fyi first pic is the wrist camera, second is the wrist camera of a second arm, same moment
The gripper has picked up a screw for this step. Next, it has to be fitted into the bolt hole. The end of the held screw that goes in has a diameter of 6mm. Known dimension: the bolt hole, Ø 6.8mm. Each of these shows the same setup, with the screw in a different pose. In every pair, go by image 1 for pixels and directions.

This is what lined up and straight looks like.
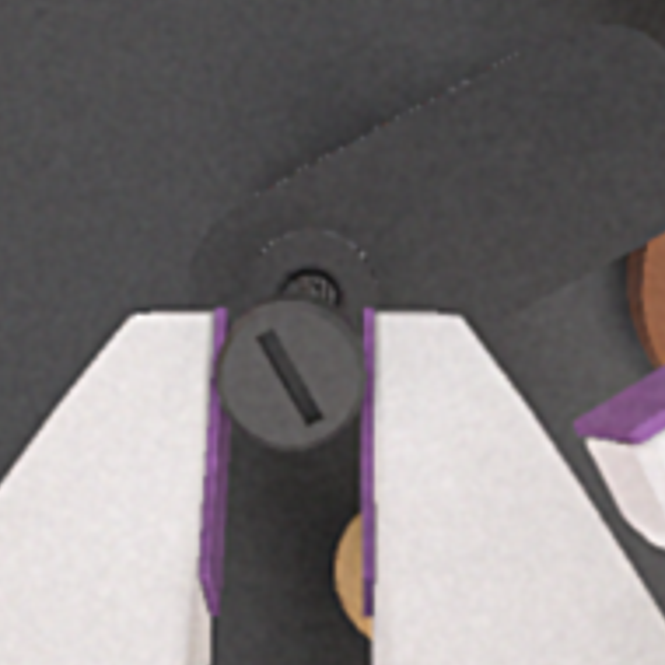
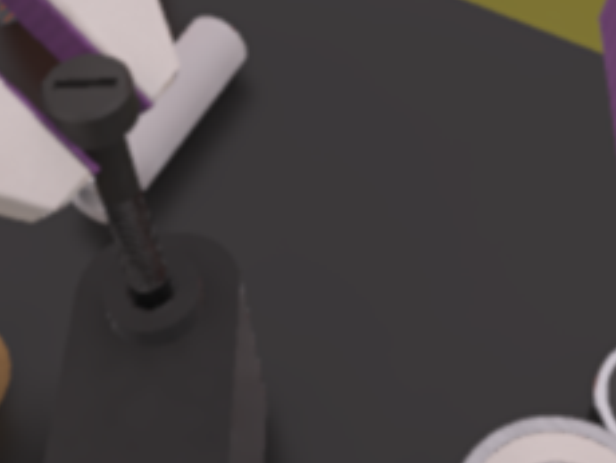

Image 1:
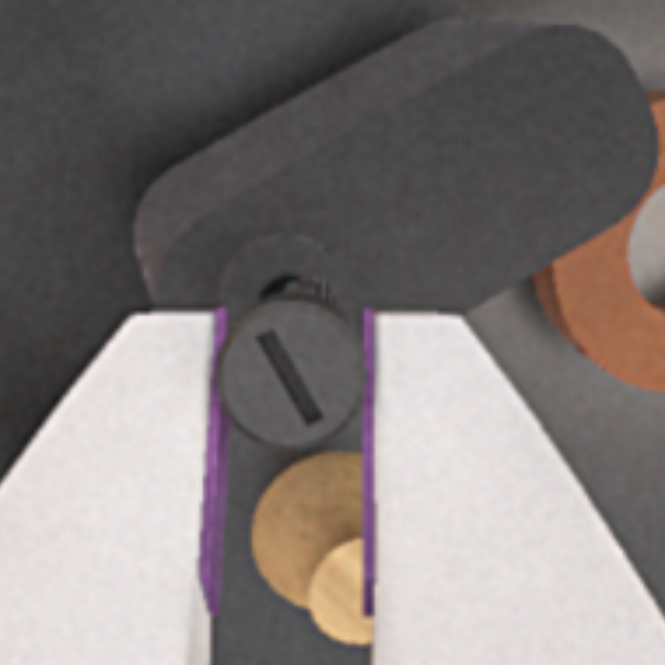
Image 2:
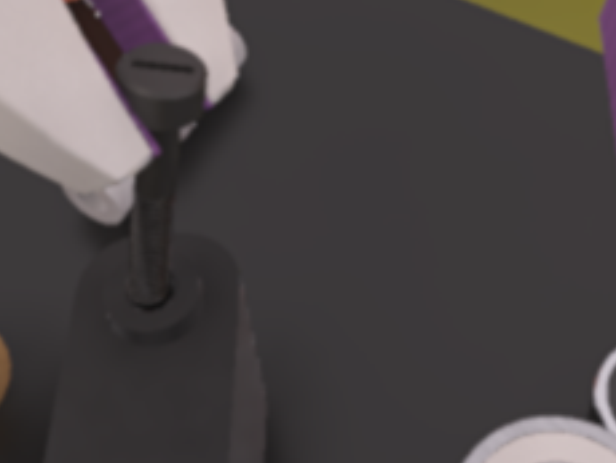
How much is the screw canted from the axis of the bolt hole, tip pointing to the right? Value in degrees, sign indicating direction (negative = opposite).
13
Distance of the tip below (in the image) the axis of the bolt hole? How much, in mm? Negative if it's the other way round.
-1
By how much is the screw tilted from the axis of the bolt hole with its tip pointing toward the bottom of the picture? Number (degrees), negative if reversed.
6
